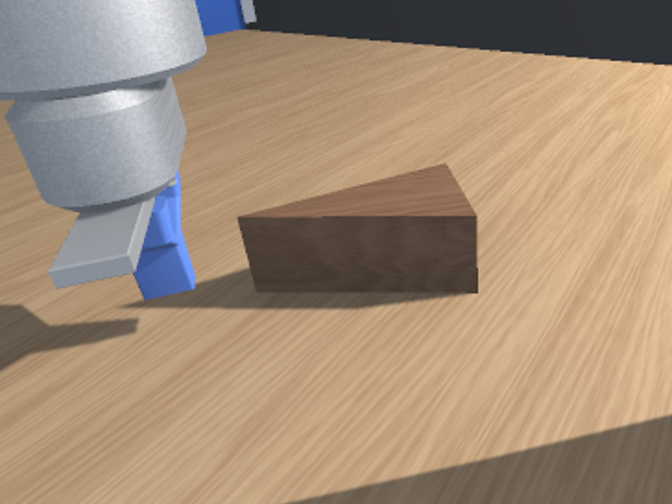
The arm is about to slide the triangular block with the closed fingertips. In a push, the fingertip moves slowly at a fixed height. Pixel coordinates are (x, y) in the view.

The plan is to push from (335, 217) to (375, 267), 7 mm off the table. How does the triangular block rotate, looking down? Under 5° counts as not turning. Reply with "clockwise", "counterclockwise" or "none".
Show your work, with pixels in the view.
In the view, it goes mostly down.
The center of mass is at (393, 234). Projected to the push's height, it's at (395, 256).
The push's line passes left of the center of mass.
Pushing down, left of the center of mass, turns it counterclockwise.
Answer: counterclockwise
